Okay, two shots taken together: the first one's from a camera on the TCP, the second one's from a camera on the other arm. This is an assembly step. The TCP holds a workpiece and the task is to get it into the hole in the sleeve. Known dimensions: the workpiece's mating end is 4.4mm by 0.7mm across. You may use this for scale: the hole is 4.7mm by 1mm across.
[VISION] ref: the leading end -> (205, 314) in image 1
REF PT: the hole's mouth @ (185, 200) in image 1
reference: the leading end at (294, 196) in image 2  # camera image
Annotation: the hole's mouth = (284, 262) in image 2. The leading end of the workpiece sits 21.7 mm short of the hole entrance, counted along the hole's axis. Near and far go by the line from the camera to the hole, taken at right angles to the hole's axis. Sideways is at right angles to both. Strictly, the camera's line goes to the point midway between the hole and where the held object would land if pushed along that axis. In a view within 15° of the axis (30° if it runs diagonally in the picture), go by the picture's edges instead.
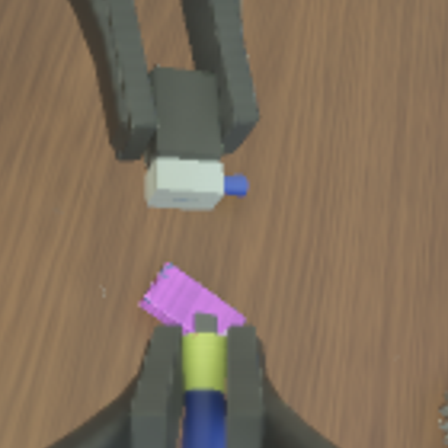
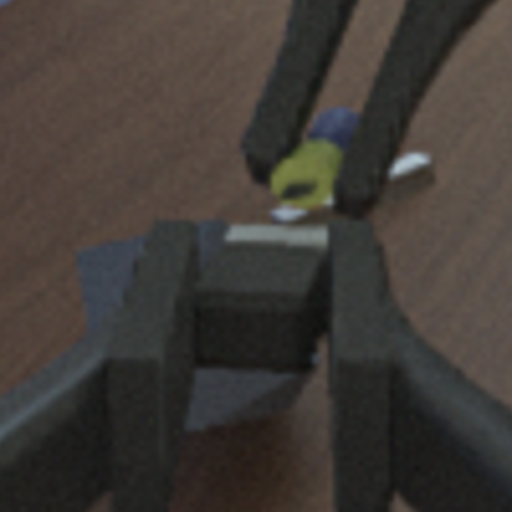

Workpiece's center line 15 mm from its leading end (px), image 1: (204, 396)
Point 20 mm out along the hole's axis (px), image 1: (190, 306)
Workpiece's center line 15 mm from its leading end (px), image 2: (319, 160)
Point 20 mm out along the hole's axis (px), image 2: (308, 214)
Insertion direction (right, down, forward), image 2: [-0.15, 0.35, -0.93]
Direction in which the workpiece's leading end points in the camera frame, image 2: [-0.24, 0.42, -0.87]
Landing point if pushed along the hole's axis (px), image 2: (266, 246)
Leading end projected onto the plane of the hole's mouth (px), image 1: (199, 196)

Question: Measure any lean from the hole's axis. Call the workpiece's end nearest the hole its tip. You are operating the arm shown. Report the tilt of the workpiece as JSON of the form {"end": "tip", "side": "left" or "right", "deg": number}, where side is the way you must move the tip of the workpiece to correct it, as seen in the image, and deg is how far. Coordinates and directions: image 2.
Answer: {"end": "tip", "side": "right", "deg": 2.5}

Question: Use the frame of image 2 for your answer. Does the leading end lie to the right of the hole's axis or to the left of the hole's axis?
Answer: Left

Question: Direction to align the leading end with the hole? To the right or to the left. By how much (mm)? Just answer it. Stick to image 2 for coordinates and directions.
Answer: 3 mm right

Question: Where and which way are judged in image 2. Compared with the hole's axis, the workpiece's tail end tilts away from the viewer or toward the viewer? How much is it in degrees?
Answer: 6.9 deg toward

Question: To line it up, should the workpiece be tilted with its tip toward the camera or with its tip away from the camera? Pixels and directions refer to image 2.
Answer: Tilt it 6.9° with its tip toward the camera.

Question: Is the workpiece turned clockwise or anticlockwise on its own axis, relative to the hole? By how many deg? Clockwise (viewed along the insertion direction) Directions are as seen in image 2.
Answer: Can't tell exactly from this view: probably between 32.0 deg clockwise and 3.0 deg anticlockwise. I'd look again from closer, or from another side.

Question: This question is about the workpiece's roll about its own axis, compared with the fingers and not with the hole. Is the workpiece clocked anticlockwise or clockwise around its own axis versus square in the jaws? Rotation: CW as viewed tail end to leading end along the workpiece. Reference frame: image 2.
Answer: Clockwise
